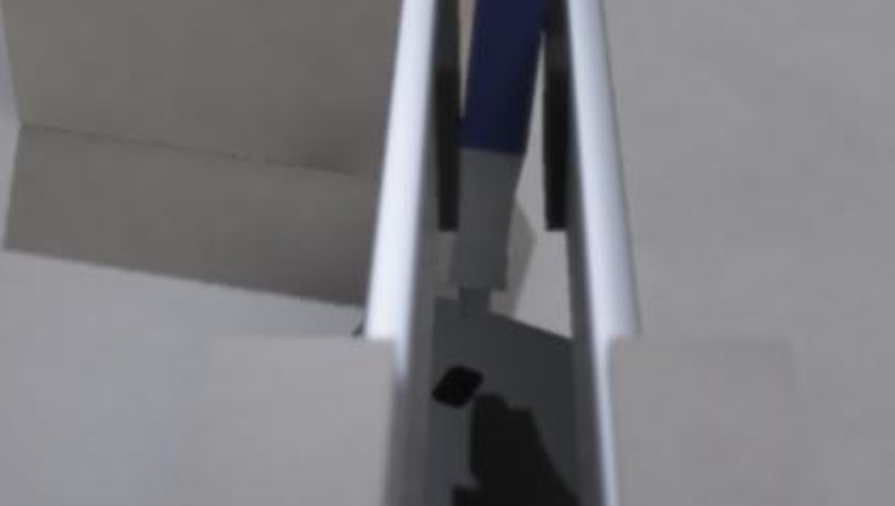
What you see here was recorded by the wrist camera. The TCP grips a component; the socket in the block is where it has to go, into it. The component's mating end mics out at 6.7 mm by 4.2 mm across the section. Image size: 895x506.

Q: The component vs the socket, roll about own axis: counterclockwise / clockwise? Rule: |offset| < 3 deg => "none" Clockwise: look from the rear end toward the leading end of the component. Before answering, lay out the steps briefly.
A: Across its leading end, its midline runs from (456, 301) to (489, 305)
Matched to the socket, that would run from (458, 298) to (487, 308)
So it's rolled about 22° counterclockwise
=> counterclockwise
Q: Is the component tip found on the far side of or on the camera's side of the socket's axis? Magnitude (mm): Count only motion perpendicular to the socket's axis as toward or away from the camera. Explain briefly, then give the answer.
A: Leading end at (473, 303), socket at (457, 386)
Gap along the axis ≈ 10.2 mm
Pushed straight in, it lands at (470, 363)
Its miss has a component of 23.7 px away from the camera
Scale that way ≈ 5.27 px/mm
Offset = 23.7 / 5.27 = 4.5 mm
=> 4.5 mm to the far side
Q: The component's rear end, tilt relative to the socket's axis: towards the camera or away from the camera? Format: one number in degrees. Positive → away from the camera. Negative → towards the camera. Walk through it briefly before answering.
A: Leading end at (473, 303)
30 mm back along its center line: (498, 97)
If it were straight, that would be at (482, 105)
The difference has a component of 9.9 px away from the camera
At about 4.42 px/mm, that's 9.9 / 4.42 = 2.2 mm
Its rear end leans asin(2.2 / 30) = 4° that way, so its leading end points towards the camera
=> 4
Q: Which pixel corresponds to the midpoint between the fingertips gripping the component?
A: (501, 63)
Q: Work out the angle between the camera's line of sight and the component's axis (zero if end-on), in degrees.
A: 55
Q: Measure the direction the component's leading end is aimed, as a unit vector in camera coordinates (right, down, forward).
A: [-0.11, 0.88, 0.45]
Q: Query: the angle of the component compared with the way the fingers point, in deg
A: 98
